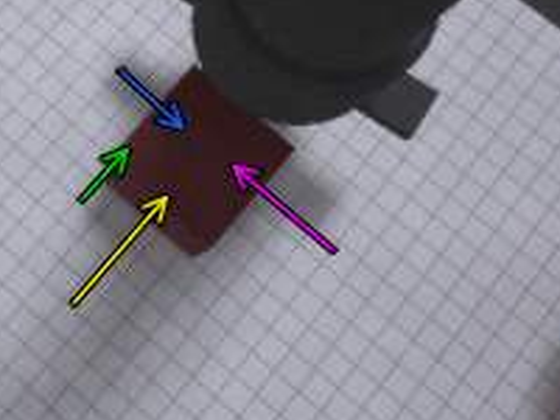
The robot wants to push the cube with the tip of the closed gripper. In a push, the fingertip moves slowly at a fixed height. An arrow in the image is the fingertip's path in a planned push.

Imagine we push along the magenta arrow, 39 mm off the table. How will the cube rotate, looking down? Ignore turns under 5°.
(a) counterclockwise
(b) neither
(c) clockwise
a
